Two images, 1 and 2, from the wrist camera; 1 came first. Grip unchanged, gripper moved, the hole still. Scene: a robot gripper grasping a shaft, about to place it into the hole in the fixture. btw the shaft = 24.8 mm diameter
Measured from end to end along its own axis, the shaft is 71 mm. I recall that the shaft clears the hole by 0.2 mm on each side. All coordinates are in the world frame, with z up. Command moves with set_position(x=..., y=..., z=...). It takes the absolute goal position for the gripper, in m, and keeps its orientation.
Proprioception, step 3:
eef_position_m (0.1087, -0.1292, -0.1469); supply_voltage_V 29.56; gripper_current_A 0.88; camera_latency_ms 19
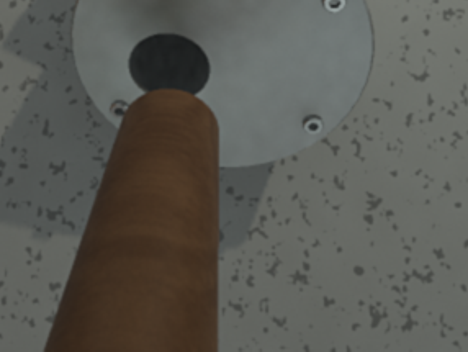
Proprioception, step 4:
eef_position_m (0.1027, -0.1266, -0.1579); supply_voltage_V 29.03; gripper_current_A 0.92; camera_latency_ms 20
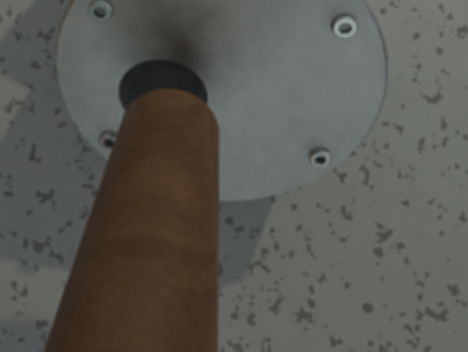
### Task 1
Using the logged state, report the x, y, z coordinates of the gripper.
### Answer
(0.1027, -0.1266, -0.1579)

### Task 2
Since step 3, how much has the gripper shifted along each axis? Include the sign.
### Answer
(-0.0060, 0.0026, -0.0110)
